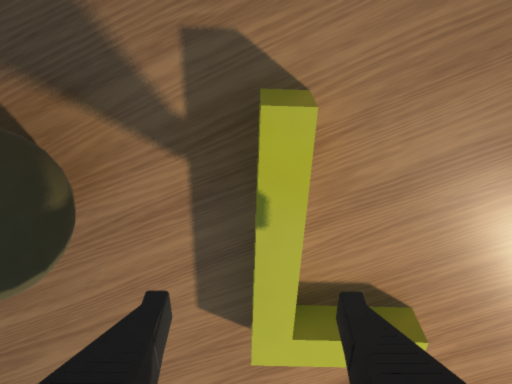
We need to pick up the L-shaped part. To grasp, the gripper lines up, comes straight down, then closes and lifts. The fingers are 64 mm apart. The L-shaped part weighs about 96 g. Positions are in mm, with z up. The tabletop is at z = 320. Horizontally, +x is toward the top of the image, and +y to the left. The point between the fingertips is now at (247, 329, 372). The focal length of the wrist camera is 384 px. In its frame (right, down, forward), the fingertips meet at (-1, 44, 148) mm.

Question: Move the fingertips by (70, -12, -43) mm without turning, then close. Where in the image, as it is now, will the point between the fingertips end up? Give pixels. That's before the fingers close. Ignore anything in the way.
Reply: (284, 95)

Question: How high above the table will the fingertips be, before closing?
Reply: 8 mm

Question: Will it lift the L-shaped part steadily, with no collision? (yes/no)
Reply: yes

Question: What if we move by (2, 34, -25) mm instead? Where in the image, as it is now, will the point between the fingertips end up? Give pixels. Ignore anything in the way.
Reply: (176, 259)

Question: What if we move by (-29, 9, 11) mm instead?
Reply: (231, 380)

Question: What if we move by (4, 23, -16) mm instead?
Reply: (199, 268)

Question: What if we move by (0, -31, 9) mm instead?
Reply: (338, 323)
